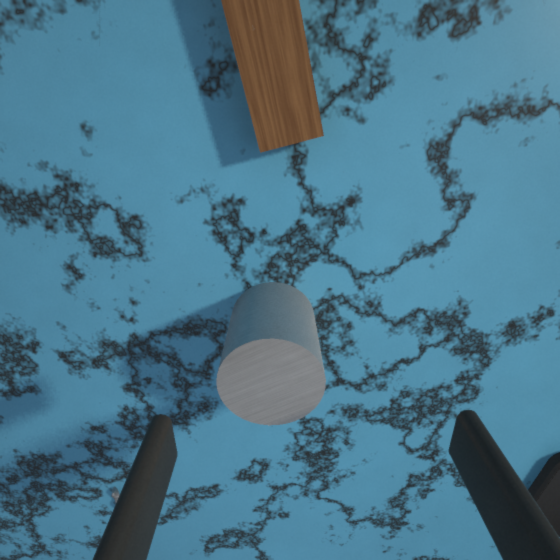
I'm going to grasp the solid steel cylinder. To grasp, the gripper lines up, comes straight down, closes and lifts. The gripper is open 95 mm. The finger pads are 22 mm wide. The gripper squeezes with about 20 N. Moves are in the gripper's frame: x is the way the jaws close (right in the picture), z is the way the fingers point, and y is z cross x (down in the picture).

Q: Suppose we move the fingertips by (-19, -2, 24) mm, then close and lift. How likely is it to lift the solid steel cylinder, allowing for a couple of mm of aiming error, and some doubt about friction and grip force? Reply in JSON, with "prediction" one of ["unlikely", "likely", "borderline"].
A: {"prediction": "borderline"}

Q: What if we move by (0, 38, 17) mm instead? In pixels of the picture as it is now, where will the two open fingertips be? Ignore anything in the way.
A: (197, 468) and (417, 465)

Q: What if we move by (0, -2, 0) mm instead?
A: (175, 430) and (451, 426)

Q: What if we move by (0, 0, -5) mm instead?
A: (171, 445) and (455, 441)
